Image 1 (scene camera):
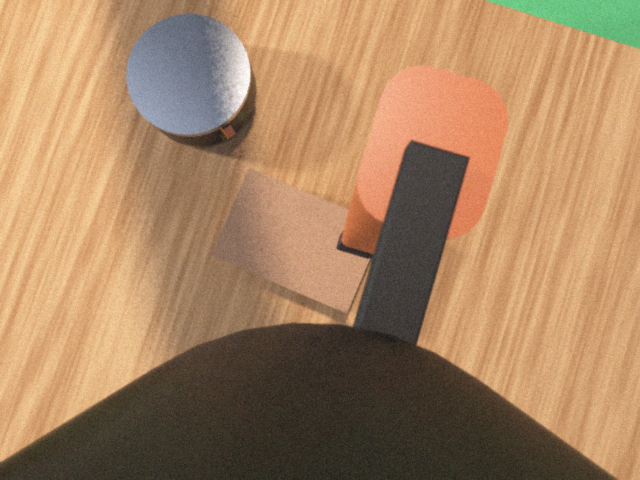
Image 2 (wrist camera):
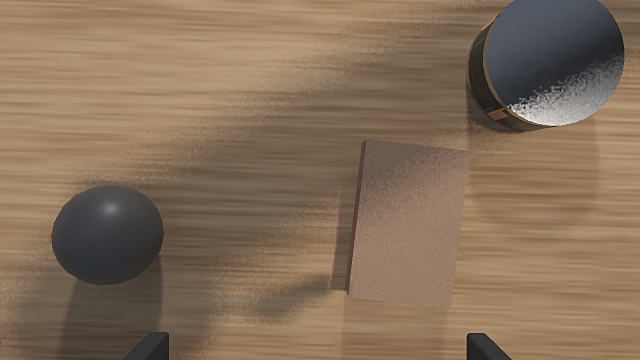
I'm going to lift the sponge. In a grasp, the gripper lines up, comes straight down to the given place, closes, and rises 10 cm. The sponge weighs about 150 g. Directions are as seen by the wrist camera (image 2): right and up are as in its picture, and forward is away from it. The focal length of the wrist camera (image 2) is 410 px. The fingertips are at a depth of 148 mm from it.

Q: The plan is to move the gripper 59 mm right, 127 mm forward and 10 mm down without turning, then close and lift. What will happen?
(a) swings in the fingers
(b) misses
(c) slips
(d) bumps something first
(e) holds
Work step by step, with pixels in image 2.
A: Open fingertips: [327, 287] and [487, 287]
Their height above the table: 14 mm
Way in: clear.
The fingers overlap it by 14 mm from their tips.
Width at the pads: 65 mm
Once gripped, the pads press on it head-on.
Weight: about 150 g
Center of mass: [404, 221], 46 mm horizontally from the middle of where it's gripped
The pads can hold that.
Answer: e
